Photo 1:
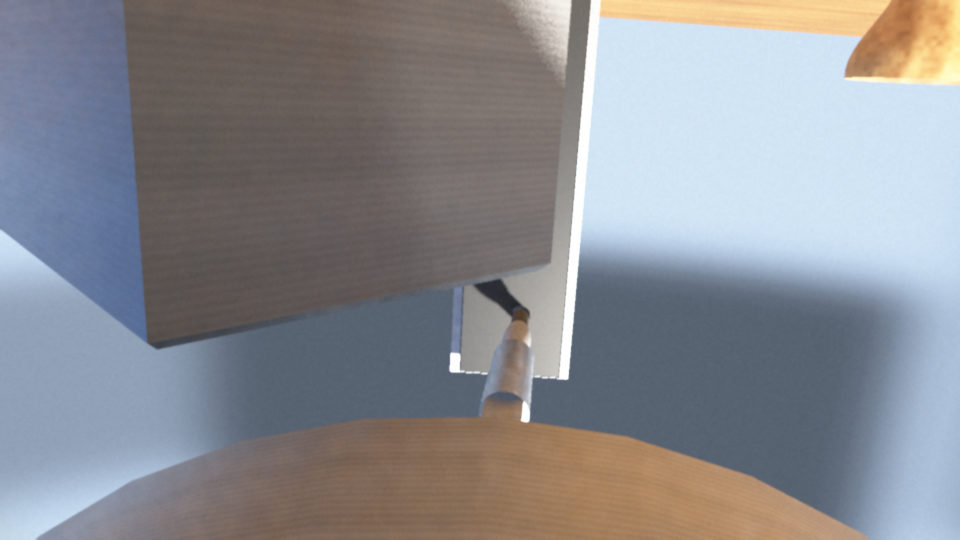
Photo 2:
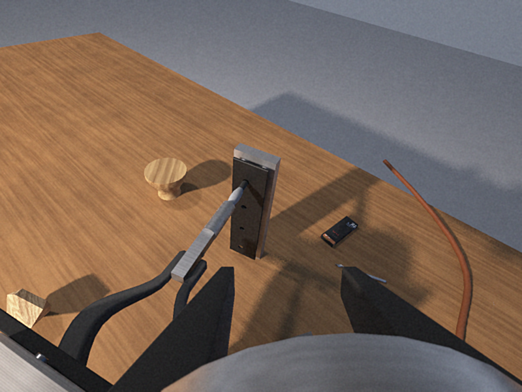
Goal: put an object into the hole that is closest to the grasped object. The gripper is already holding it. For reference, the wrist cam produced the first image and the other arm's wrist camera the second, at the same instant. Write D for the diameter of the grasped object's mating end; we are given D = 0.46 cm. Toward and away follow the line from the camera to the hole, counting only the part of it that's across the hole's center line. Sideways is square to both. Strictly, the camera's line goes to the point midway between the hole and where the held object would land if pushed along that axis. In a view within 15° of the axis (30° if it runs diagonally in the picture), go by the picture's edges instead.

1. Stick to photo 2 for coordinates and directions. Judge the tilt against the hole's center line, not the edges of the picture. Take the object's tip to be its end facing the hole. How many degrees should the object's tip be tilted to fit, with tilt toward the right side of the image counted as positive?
2°
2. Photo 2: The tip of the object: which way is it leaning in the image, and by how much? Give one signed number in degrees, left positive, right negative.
2°
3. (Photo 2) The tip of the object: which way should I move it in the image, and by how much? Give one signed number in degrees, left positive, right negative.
-2°
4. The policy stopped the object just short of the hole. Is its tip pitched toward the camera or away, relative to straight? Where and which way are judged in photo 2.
Its tip is pitched away from the camera.
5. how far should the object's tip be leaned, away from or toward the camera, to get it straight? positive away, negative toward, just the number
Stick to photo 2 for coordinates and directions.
-4°
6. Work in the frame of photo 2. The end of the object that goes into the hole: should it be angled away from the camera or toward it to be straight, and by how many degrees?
Toward the camera, 4°
